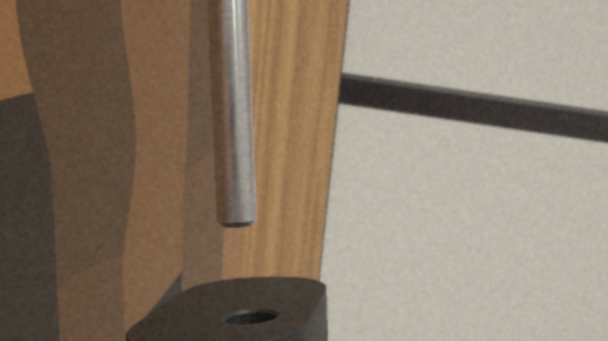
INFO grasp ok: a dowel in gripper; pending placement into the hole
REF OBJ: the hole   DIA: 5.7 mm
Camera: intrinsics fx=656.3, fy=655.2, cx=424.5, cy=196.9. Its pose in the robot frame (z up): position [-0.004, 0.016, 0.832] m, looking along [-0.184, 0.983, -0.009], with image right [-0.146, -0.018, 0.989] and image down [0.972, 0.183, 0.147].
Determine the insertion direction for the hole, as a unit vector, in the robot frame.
[0.95, 0.27, 0.16]
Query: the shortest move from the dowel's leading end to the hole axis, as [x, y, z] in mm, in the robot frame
[0.2, -1.6, 1.6]
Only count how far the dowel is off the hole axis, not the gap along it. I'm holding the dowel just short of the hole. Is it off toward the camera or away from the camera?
It's off away from the camera.
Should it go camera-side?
Yes.
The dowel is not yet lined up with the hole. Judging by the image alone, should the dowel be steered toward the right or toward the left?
Toward the right
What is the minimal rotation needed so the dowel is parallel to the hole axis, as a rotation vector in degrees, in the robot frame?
[0, 0, 0]
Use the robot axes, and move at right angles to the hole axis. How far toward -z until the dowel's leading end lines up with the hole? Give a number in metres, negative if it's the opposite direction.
-0.002
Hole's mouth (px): (250, 316)
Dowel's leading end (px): (237, 226)
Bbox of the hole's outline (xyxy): [224, 309, 276, 323]
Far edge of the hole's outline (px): (250, 309)
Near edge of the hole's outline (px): (251, 323)
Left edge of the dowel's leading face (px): (223, 226)
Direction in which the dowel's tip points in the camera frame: [0.01, 1.00, 0.09]
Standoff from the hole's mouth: 0.010 m
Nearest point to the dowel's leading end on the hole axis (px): (247, 227)
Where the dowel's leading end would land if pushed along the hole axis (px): (240, 312)
